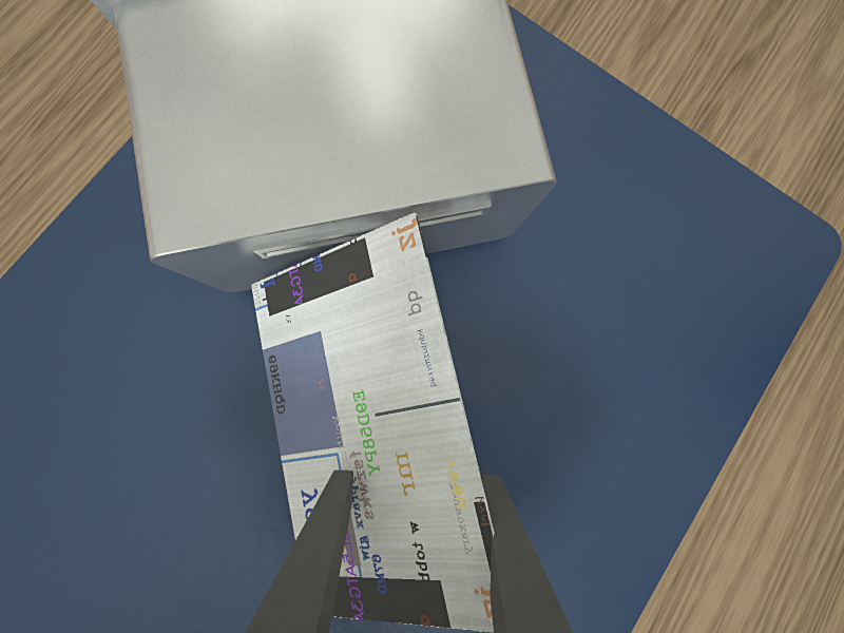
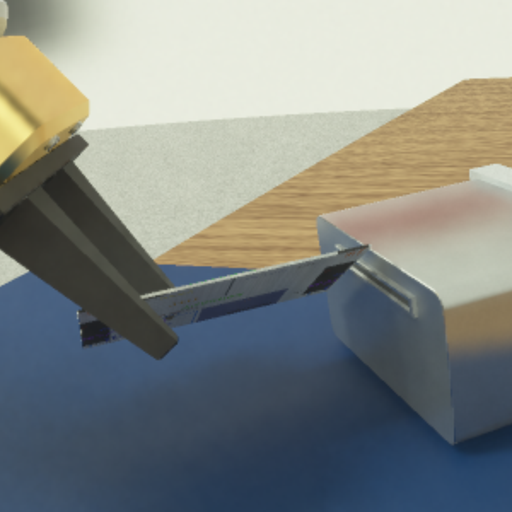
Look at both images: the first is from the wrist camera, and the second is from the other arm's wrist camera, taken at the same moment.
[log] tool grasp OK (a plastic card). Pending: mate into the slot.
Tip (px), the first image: (324, 252)
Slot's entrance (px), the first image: (376, 233)
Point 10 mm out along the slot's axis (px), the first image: (384, 270)
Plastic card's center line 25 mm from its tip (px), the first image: (344, 350)
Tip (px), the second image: (347, 269)
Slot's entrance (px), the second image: (369, 278)
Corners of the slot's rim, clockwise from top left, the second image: (337, 252), (407, 302), (407, 308), (338, 258)
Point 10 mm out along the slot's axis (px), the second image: (339, 286)
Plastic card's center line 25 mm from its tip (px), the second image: (272, 286)
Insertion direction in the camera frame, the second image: [0.92, -0.24, 0.30]
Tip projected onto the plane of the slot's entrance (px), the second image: (353, 268)
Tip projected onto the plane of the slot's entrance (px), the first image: (322, 244)
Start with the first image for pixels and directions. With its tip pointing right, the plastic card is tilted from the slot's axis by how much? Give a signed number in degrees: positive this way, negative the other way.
0
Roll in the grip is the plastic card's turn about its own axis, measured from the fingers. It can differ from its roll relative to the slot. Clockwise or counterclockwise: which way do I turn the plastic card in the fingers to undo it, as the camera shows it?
clockwise
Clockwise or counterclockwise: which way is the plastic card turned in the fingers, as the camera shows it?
counterclockwise
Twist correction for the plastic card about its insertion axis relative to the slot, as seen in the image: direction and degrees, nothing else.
clockwise 32°
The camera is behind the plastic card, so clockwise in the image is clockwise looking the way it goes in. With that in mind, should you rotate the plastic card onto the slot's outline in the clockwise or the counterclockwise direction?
Rotate it in the clockwise direction.
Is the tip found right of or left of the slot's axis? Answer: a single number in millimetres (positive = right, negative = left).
-14
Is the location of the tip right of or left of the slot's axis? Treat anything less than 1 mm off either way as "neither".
Left
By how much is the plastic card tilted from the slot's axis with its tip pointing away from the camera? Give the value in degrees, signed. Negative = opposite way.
2
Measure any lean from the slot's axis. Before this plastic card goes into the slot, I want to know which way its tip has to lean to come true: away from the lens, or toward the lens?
Toward the lens
